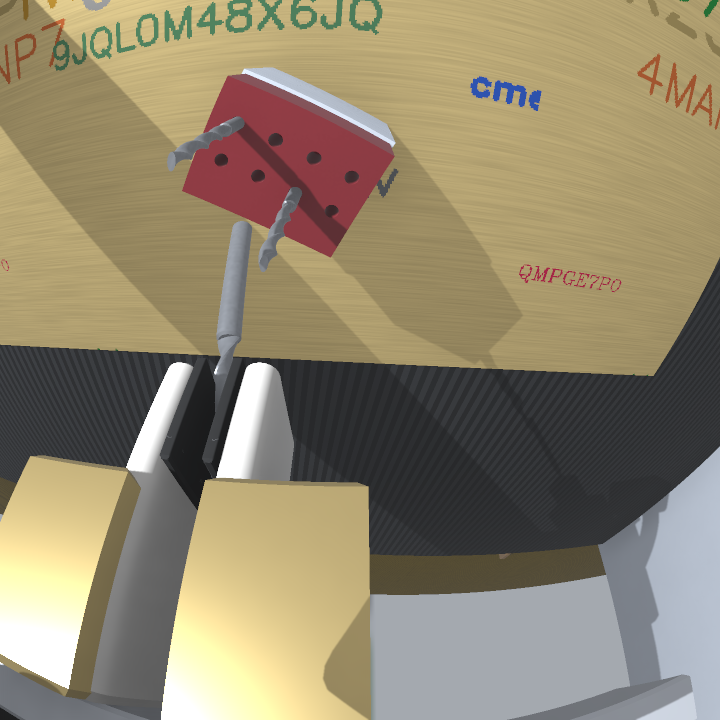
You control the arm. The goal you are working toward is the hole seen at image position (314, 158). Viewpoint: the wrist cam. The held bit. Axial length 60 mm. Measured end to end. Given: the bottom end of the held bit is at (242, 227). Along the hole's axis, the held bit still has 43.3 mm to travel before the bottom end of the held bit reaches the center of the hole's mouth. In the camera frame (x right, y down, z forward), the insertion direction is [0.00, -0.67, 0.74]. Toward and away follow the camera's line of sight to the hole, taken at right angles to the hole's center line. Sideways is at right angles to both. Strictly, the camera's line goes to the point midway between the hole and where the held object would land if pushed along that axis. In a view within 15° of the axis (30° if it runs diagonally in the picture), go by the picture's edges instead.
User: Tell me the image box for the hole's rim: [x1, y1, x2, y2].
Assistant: [306, 151, 321, 165]
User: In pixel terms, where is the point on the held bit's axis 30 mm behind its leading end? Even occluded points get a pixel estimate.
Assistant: (227, 357)
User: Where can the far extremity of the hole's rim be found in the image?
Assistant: (310, 164)
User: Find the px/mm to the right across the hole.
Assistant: 3.4
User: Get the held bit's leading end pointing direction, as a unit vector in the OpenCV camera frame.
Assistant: [-0.11, -0.85, 0.52]
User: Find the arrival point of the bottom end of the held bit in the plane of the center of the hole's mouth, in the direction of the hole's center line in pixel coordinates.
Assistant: (280, 170)
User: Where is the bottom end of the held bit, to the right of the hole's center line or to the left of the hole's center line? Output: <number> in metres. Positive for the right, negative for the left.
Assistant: -0.0065
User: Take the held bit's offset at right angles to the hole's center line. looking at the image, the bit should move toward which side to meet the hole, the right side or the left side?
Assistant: the right side
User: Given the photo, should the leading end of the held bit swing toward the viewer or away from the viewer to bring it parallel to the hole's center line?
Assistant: Away
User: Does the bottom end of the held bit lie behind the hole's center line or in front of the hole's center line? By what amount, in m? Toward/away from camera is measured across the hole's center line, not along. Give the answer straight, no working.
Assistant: Behind, 0.0080 m
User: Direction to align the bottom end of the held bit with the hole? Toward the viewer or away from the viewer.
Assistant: Toward
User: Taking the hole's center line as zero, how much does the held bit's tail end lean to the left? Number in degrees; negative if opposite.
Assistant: -14
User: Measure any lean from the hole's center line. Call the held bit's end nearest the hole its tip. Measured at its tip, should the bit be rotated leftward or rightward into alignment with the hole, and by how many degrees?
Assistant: Rightward, 14°
